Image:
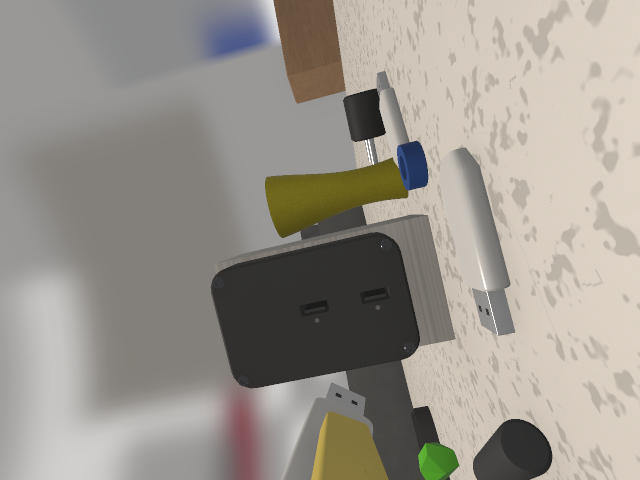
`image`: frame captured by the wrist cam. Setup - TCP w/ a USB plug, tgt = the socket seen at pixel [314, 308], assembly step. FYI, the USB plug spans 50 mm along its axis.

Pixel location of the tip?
(346, 395)
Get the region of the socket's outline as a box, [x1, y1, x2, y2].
[299, 299, 329, 317]
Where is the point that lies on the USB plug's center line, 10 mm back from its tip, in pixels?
(342, 413)
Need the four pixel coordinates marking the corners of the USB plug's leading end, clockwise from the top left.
(331, 381), (366, 397), (361, 409), (326, 393)
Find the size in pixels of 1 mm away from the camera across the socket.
2.2
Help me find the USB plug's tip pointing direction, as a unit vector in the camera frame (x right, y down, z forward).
[0.19, -0.07, 0.98]
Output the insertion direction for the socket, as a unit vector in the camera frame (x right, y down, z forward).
[0.08, -0.06, 0.99]
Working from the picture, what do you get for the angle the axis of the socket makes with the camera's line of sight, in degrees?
17 degrees
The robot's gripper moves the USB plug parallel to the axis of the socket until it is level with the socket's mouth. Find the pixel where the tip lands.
(347, 347)
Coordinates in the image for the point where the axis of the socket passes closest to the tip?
(301, 342)
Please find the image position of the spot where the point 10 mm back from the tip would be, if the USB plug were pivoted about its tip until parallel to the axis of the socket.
(345, 413)
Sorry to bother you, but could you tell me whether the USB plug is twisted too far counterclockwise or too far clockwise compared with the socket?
Clockwise
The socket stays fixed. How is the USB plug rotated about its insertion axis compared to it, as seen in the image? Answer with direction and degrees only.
clockwise 34 degrees
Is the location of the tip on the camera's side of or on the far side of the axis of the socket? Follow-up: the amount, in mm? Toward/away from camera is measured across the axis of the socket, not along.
Far side, 15 mm
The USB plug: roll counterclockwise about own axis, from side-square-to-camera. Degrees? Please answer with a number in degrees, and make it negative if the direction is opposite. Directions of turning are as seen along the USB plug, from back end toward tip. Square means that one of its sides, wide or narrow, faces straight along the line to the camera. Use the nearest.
-8
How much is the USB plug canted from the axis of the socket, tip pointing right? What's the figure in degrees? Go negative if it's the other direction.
+6
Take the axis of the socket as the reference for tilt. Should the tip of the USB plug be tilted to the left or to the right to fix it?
The tip should be tilted to the left.
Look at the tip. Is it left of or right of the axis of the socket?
Right
